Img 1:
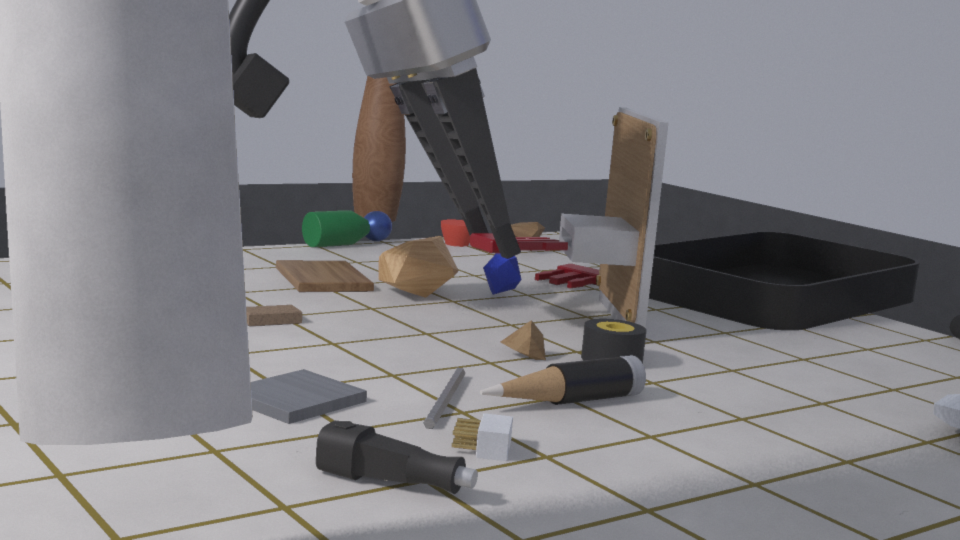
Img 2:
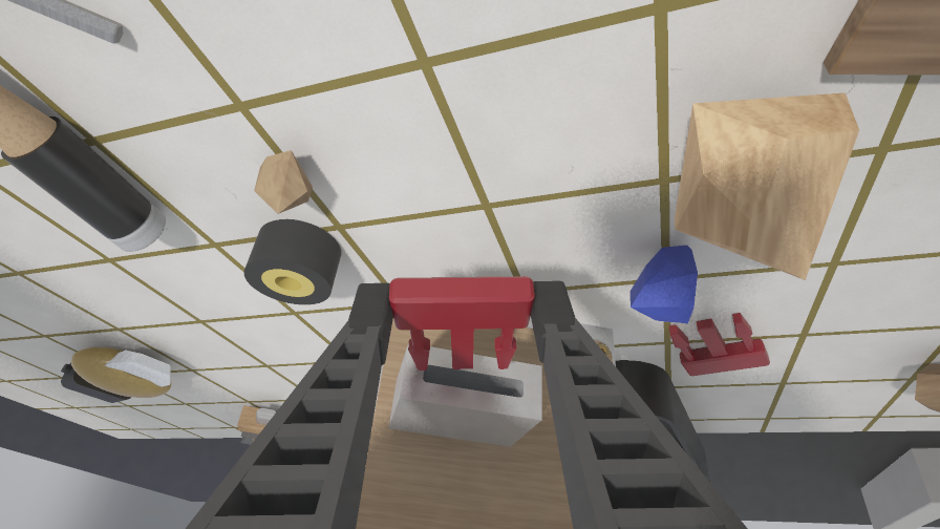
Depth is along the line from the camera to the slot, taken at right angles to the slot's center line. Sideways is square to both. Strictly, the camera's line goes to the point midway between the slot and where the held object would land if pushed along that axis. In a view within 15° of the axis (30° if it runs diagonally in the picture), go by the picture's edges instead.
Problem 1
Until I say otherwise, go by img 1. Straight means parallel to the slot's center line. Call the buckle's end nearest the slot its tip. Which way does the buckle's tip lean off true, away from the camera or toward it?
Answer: Away
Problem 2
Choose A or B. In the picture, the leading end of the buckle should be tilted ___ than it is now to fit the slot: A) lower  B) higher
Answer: A
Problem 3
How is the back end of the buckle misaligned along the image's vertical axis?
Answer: Tilted down
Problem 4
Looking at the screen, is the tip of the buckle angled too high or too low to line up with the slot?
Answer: Too high
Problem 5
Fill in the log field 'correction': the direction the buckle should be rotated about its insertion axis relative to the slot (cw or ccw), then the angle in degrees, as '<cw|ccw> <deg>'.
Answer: cw 6
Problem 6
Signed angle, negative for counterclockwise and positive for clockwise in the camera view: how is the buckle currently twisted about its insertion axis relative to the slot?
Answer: -6°
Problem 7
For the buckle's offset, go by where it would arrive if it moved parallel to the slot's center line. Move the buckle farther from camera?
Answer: Yes
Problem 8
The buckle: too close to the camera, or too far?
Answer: Too close
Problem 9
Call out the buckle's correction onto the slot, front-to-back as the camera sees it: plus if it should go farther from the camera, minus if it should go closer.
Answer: +4.9 mm
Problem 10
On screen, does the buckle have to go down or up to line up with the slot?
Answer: Up
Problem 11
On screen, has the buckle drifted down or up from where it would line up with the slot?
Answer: Down
